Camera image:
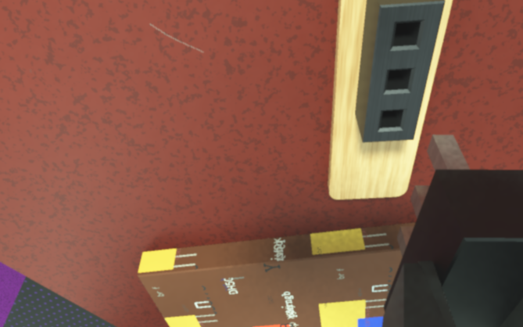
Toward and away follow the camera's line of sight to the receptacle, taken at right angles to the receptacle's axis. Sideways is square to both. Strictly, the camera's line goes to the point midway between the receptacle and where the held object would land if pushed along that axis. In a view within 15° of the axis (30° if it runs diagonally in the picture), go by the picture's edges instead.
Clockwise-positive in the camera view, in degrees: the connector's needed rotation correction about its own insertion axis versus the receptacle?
-4°
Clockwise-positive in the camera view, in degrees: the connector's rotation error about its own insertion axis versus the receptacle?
4°
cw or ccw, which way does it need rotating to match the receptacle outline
ccw
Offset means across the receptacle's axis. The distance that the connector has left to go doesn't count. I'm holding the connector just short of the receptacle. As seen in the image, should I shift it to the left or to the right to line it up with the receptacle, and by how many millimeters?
To the right, 4 mm
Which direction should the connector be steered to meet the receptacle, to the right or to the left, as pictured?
It should be steered to the right.
